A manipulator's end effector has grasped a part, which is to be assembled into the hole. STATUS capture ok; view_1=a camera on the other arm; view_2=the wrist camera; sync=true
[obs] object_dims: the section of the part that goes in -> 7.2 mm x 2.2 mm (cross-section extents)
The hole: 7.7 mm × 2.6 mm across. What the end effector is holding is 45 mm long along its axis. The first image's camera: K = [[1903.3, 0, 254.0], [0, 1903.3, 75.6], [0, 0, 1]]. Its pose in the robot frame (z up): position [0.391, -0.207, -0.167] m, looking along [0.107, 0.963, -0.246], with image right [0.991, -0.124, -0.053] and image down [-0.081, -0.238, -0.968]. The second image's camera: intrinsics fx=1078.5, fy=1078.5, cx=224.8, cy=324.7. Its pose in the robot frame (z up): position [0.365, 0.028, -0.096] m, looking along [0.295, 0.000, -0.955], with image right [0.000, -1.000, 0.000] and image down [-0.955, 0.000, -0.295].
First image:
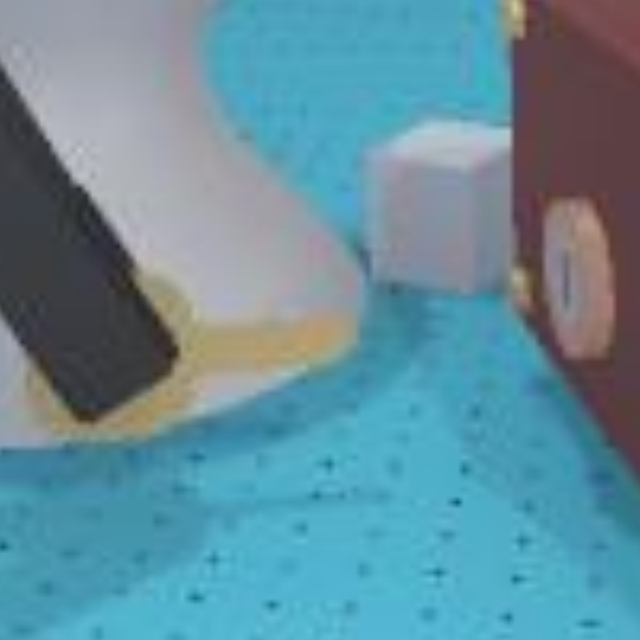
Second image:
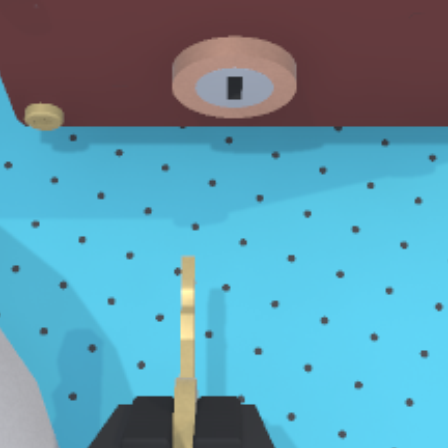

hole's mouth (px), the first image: (564, 279)
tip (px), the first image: (353, 333)
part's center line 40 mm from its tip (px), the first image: (60, 362)
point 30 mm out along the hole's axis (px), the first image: (343, 300)
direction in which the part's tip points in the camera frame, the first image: [0.99, -0.08, 0.11]
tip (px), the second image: (188, 258)
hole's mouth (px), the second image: (234, 88)
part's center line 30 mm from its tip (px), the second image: (186, 434)
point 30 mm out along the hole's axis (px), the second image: (234, 254)
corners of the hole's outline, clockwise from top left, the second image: (226, 76), (242, 76), (241, 99), (226, 99)
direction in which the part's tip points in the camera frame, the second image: [0.00, -0.96, 0.30]
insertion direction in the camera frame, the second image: [0.00, -0.96, 0.30]
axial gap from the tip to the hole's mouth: 27.6 mm
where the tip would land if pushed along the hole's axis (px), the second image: (190, 111)
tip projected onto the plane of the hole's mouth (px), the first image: (549, 314)
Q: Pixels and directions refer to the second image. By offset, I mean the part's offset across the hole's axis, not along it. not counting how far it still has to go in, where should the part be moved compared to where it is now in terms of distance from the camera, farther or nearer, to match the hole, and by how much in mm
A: nearer, 8.0 mm
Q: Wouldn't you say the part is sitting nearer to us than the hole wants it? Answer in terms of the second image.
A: No
